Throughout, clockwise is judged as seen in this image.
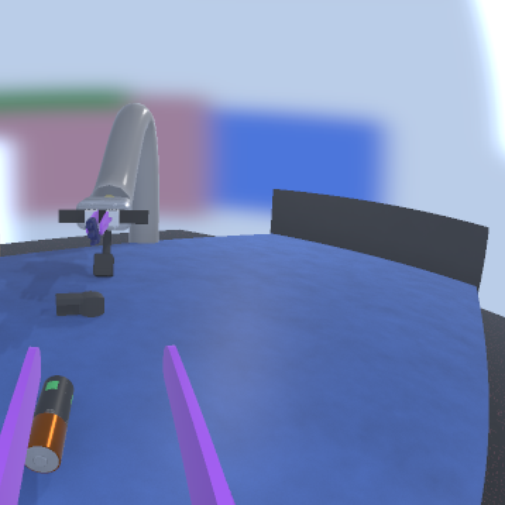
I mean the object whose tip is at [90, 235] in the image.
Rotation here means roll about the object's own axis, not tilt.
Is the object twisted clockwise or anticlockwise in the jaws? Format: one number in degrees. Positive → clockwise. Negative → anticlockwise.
-15
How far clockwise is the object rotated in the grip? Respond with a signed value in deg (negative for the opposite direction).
-15
